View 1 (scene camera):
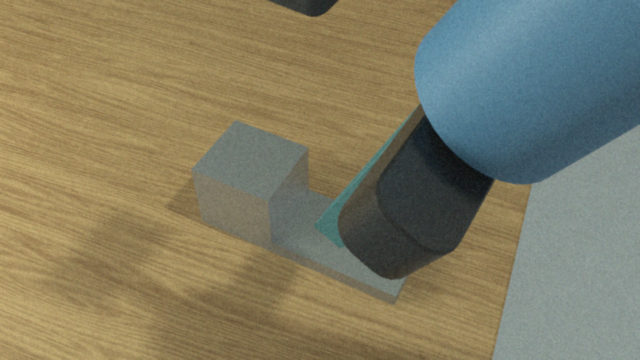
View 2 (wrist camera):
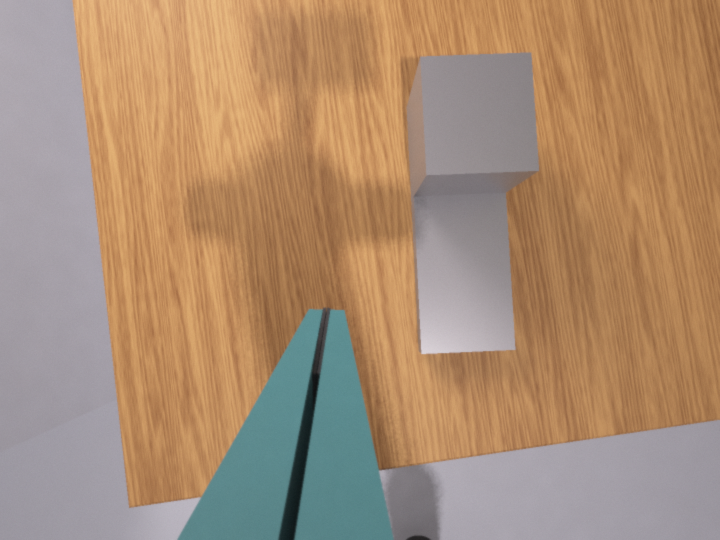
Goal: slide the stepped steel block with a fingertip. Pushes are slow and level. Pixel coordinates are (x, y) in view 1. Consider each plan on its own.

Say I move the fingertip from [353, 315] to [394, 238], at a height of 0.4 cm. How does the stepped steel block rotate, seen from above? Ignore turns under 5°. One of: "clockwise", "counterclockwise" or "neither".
counterclockwise

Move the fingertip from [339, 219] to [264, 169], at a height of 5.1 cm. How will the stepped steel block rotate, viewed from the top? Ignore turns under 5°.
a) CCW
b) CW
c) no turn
c

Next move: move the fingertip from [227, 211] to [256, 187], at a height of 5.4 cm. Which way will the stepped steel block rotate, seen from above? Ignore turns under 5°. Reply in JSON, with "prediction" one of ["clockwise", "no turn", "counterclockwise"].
{"prediction": "no turn"}

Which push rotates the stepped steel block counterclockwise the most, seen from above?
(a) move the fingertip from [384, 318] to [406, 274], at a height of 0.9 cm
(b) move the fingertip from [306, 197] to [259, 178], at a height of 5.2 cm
(a)
